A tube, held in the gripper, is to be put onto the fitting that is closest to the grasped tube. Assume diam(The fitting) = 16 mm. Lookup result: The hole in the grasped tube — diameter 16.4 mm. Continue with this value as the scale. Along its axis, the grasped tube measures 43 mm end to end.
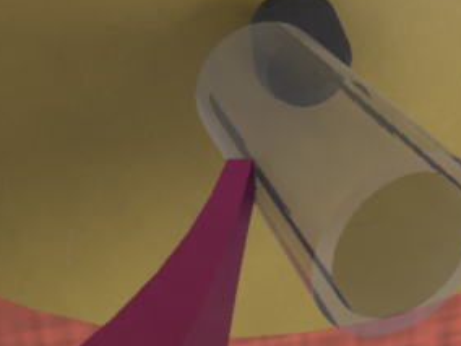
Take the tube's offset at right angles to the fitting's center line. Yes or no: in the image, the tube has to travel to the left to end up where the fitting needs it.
No
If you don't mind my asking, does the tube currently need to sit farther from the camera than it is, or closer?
farther
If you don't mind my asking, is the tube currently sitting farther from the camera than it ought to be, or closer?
closer
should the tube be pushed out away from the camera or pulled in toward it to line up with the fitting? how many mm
pushed out away from the camera, 1.1 mm
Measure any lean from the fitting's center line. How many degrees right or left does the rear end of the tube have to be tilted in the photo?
16° left.
